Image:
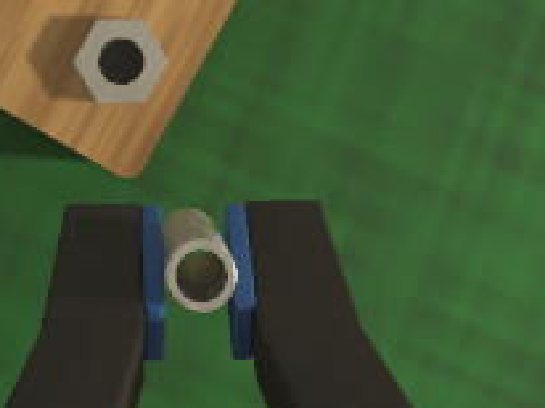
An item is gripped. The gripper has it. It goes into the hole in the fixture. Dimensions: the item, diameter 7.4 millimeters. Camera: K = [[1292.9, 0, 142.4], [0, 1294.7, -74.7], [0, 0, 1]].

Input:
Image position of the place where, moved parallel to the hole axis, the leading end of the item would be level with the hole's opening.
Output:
[174, 202]

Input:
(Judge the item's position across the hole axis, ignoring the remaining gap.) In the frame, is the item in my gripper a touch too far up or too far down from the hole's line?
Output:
down

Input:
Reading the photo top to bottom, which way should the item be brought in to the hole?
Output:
Toward the top

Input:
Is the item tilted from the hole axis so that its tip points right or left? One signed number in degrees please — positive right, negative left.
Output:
0

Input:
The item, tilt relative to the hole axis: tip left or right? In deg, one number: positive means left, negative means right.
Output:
0

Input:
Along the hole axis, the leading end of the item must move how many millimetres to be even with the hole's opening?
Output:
Unclear when looking along the axis: roughly 28 to 50 mm. A side view would help.

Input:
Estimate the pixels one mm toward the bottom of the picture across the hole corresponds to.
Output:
6.2

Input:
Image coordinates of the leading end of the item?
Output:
[188, 237]

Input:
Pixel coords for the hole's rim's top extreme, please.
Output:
[120, 37]

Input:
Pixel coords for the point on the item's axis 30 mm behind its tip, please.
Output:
[200, 273]

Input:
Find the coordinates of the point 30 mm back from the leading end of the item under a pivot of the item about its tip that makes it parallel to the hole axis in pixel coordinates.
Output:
[202, 274]

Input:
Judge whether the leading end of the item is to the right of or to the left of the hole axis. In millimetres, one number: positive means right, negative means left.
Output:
9

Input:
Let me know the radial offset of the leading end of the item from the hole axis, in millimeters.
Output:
24 mm

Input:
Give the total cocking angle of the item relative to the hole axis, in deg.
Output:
0°
